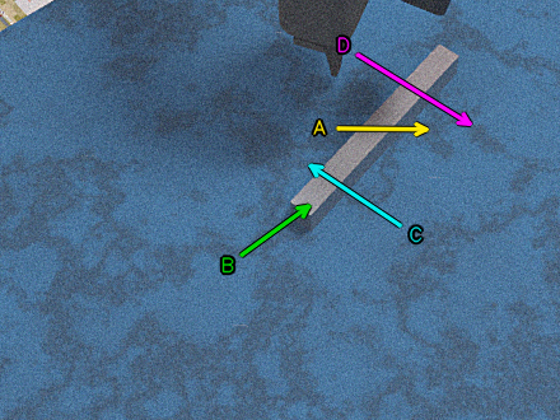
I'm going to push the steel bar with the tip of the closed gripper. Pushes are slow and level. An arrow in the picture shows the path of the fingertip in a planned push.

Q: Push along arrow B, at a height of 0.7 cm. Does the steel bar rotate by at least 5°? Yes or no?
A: No
